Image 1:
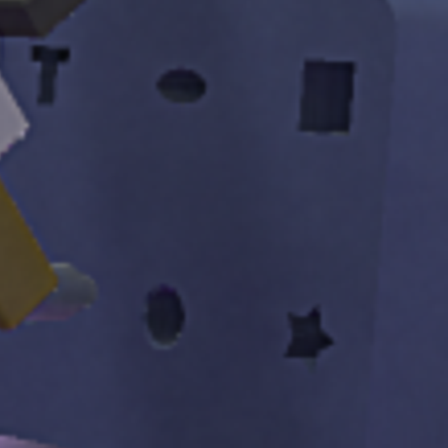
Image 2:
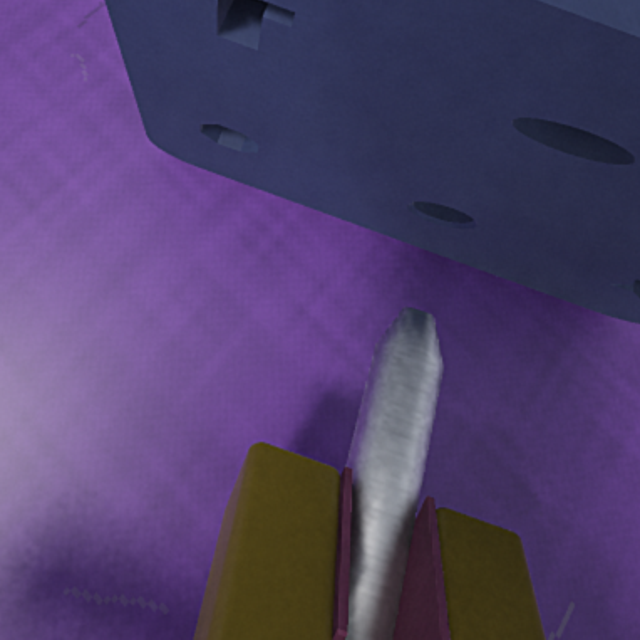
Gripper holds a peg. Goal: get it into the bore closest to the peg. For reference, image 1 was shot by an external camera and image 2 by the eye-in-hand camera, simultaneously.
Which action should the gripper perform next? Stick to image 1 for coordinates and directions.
Move the peg 4 mm toward the bottom of the picture and 1 mm to the near side. Then guide it straight in.
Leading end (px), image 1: [89, 291]
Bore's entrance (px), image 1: [162, 316]
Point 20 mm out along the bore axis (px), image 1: [61, 318]
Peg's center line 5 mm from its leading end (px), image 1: [63, 291]
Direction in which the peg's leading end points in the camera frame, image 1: [0.61, 0.10, 0.78]
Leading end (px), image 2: [418, 312]
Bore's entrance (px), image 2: [441, 215]
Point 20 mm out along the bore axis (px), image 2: [409, 366]
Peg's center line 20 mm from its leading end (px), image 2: [378, 499]
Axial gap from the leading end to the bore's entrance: 14 mm
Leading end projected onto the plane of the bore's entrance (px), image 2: [441, 206]
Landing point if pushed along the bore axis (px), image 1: [158, 291]
